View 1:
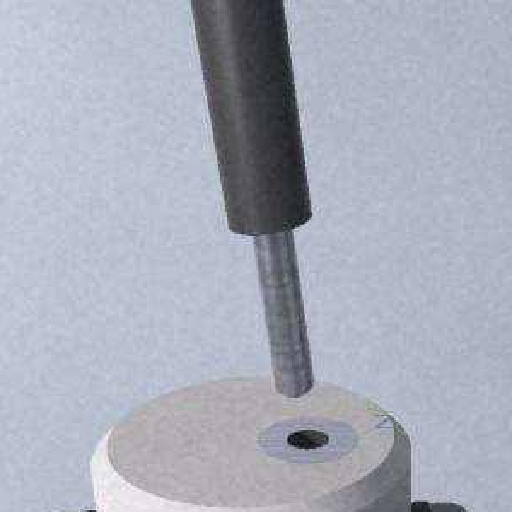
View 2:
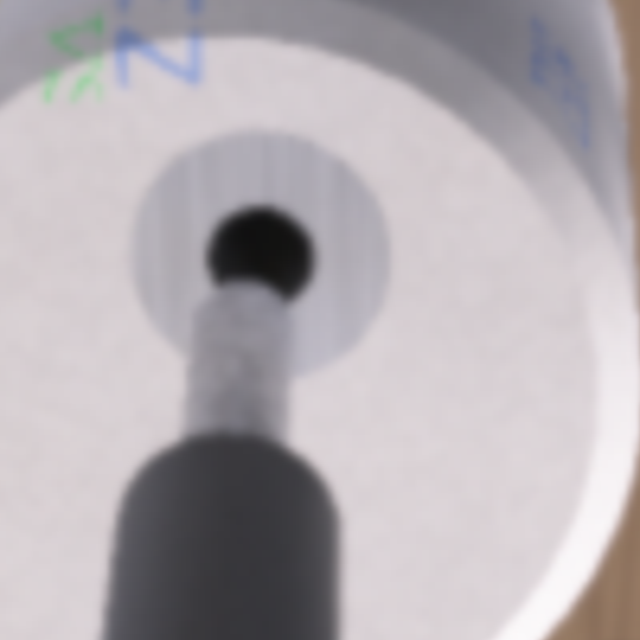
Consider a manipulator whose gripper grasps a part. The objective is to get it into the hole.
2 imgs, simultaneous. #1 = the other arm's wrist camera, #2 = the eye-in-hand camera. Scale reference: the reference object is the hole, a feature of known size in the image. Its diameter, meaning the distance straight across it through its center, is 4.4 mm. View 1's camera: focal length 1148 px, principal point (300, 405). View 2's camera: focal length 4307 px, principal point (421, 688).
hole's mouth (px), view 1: (308, 439)
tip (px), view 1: (296, 391)
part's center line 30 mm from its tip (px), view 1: (250, 91)
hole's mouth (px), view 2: (260, 258)
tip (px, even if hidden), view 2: (243, 325)
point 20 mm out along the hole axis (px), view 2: (226, 425)
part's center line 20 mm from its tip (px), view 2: (226, 559)
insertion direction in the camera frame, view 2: [0.03, -0.39, 0.92]
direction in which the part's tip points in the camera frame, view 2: [-0.01, -0.48, 0.88]
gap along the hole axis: 5 mm
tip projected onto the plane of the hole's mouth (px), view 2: (251, 284)
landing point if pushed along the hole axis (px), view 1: (297, 438)
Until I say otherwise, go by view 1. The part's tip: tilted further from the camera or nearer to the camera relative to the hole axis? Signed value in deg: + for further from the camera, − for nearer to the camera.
2
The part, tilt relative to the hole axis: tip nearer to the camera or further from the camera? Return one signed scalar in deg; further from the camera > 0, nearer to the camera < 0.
2
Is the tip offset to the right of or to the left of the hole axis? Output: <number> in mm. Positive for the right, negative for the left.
-1
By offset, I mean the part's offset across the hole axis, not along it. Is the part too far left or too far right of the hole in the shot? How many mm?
Left, 1 mm
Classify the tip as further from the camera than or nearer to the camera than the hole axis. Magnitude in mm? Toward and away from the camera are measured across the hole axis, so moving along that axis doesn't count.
0 mm
